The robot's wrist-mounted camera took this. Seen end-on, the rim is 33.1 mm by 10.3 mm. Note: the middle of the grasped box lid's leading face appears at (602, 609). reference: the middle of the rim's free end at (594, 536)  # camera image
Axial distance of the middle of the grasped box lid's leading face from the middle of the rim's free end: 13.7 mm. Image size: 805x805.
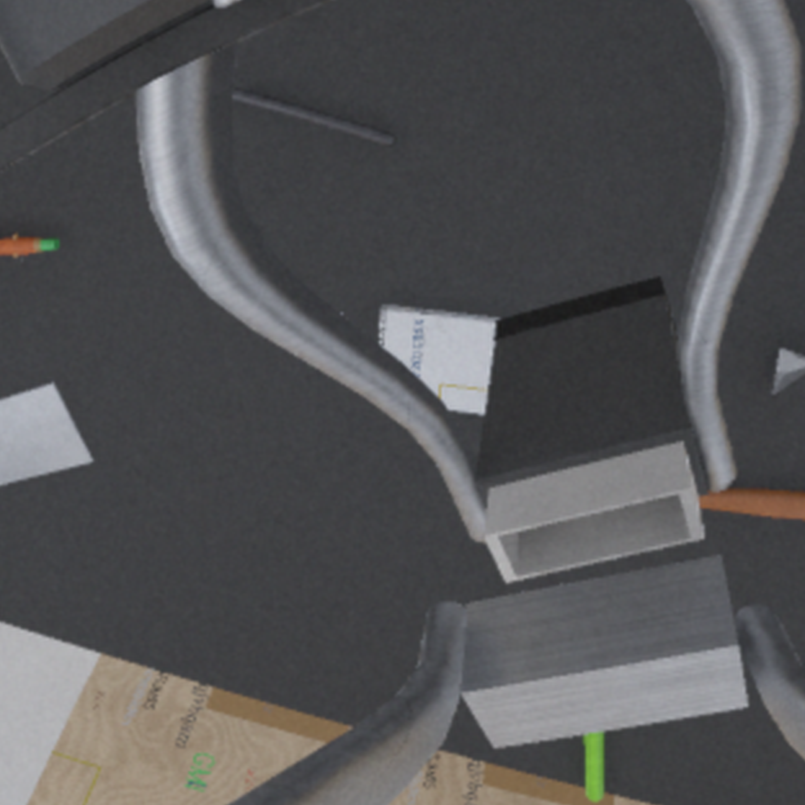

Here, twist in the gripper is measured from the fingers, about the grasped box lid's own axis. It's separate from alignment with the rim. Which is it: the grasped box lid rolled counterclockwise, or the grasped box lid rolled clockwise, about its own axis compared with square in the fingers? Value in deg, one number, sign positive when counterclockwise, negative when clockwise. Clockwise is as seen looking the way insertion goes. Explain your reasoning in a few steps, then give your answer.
Across its leading end, its midline runs from (481, 632) to (727, 586)
Square in the fingers, that would run from (474, 608) to (725, 611)
So it's rolled about 17° counterclockwise
=> 17
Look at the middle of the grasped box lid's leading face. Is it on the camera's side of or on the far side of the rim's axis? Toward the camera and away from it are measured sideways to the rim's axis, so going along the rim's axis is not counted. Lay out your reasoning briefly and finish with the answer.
Leading end at (602, 609), rim at (594, 536)
Gap along the axis ≈ 13.7 mm
Pushed straight on, it lands at (600, 549)
Its miss has a component of 12.4 px away from the camera
Scale that way ≈ 4.86 px/mm
Offset = 12.4 / 4.86 = 2.6 mm
=> Far side
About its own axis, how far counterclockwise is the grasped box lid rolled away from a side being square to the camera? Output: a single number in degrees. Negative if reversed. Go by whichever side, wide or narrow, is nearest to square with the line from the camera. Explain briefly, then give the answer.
Across its leading end, its midline runs from (481, 632) to (727, 586)
Square to the camera, that would run from (476, 619) to (727, 600)
So it's rolled about 10° counterclockwise
=> 10
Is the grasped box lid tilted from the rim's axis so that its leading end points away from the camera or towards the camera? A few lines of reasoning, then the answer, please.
Leading end at (602, 609)
10 mm back along its center line: (605, 664)
If it were straight, that would be at (603, 660)
The difference has a component of 4.7 px away from the camera
At about 4.82 px/mm, that's 4.7 / 4.82 = 1.0 mm
Its tail end leans asin(1.0 / 10) = 6° that way, so its leading end points towards the camera
=> Towards
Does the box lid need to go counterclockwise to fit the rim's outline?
Yes
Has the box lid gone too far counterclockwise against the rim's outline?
No
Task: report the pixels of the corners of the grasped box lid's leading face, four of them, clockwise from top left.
(465, 602), (720, 553), (732, 617), (496, 660)
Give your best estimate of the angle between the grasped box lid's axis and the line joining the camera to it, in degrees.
50°
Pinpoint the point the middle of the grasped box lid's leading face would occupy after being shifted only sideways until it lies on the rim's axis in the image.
(596, 597)
